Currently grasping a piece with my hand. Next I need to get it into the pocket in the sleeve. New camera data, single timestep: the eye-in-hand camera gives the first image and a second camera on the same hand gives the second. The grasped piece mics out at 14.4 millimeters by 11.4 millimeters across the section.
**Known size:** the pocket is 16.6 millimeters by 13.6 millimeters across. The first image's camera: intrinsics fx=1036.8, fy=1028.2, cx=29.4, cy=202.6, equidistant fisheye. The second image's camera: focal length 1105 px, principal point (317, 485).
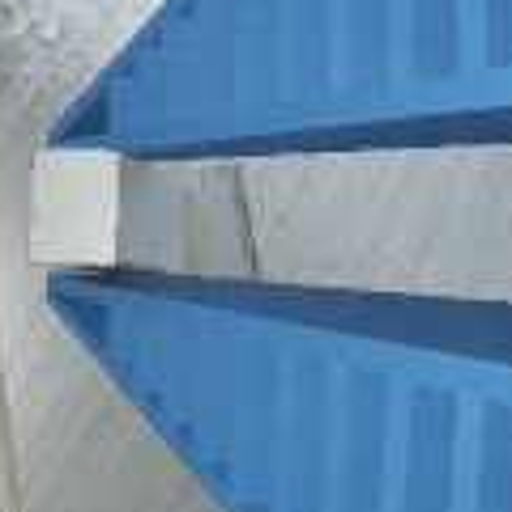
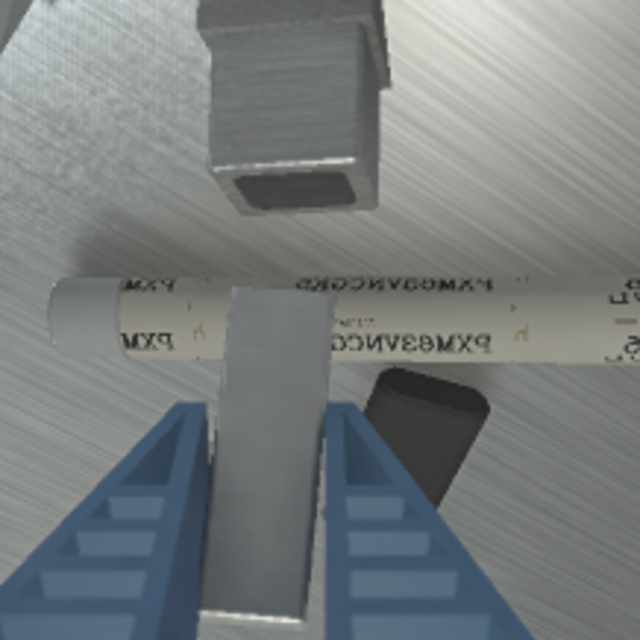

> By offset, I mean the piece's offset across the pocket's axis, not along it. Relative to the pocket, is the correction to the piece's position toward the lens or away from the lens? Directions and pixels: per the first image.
Away from the lens

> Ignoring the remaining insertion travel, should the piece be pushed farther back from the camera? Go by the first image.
Yes.

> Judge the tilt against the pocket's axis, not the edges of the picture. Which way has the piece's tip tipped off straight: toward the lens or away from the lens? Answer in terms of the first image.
Away from the lens, by 7°.

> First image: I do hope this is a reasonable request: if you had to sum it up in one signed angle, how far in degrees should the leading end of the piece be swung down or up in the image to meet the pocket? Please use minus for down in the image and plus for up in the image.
+4°

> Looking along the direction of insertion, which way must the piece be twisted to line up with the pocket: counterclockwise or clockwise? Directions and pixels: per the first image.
counterclockwise

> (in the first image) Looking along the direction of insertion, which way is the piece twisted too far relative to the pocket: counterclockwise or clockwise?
clockwise
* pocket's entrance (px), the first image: (161, 236)
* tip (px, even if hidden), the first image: (150, 230)
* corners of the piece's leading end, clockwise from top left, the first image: (119, 188), (183, 189), (181, 272), (117, 271)
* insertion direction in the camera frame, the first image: [0.42, 0.02, 0.91]
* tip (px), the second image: (284, 303)
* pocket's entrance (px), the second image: (296, 191)
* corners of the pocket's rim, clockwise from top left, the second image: (229, 176), (344, 169), (359, 205), (252, 210)
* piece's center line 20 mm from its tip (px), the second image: (270, 438)
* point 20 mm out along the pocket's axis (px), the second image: (293, 323)
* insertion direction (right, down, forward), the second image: [0.02, -0.99, 0.11]
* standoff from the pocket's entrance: 18 mm
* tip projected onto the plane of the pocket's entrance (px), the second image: (287, 181)
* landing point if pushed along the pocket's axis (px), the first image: (181, 229)
